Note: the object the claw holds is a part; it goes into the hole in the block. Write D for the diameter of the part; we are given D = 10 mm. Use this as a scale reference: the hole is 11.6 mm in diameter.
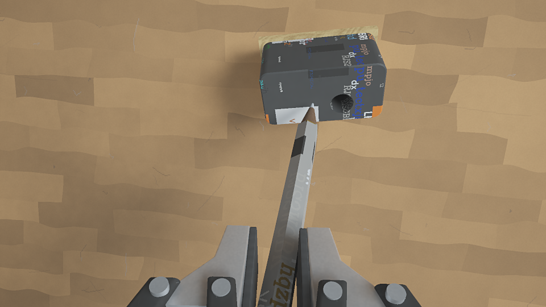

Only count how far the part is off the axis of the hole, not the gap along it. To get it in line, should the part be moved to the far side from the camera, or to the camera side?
To the far side from the camera, 6 mm.
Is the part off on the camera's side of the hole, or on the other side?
the camera's side
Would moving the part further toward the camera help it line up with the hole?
No
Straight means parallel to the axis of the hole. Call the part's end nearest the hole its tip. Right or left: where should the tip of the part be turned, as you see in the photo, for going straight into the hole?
left
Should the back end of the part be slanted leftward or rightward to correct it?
It should be slanted rightward.
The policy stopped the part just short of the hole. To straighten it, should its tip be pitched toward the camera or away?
Its tip should be pitched toward the camera.
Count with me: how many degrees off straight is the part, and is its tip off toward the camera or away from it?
4 degrees, away from the camera.
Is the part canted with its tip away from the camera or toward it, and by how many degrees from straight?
Tip away from the camera, 4°
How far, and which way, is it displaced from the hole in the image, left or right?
14 mm left
